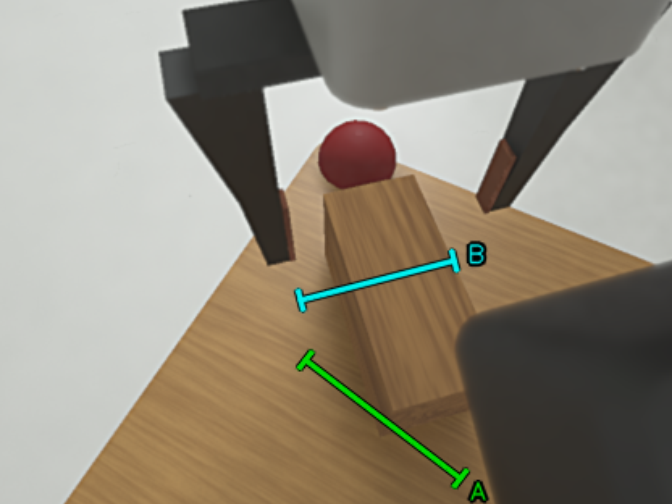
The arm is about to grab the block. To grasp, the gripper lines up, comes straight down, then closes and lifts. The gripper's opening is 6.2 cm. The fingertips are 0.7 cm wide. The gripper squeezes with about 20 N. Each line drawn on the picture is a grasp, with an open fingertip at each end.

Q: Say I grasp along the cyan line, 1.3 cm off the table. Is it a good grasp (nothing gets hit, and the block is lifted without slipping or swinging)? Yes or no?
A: Yes
